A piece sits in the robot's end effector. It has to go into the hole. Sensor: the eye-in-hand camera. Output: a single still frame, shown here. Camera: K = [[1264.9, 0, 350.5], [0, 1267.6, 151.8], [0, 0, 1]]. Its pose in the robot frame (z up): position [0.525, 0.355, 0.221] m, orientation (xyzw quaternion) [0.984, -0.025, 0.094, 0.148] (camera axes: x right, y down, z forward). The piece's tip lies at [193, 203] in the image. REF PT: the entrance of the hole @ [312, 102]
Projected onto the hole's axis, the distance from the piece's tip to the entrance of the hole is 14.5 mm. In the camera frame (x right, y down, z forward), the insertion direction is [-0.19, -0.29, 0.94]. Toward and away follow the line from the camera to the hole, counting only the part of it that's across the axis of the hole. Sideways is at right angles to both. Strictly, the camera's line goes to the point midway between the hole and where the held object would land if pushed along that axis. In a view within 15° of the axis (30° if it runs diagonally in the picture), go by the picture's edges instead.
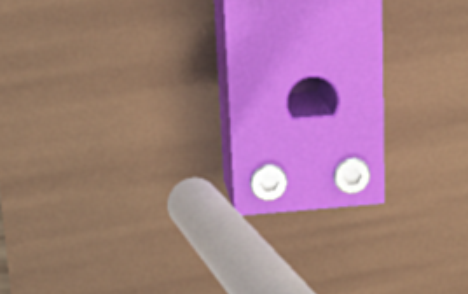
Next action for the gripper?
Tilt the piece's back end 9° to the left, pivoting on its tip. Shift the piece 2.26 cm to the right and 0.26 cm nearer to the camera. Then push it straight in.
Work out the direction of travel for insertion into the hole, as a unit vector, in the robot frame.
[0.00, 0.00, -1.00]
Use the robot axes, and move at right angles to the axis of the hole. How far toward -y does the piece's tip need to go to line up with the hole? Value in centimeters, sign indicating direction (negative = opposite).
-1.00
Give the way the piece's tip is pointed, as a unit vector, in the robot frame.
[-0.15, -0.05, -0.99]
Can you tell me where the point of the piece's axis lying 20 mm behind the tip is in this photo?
[227, 243]
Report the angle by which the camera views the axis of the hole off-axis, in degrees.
17
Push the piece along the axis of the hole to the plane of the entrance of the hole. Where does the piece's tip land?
[186, 173]
